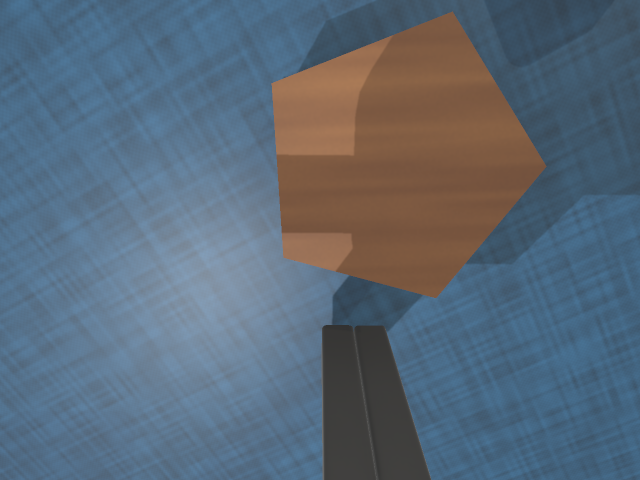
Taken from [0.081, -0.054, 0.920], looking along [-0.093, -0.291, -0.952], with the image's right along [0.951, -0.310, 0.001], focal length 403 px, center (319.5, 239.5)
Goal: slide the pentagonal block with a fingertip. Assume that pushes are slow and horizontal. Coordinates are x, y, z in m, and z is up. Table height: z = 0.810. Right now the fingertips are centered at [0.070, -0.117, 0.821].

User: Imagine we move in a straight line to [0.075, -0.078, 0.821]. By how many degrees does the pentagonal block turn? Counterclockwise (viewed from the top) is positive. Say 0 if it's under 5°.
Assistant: -11

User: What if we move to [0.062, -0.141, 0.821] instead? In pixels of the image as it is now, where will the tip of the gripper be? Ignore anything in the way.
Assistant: [349, 418]
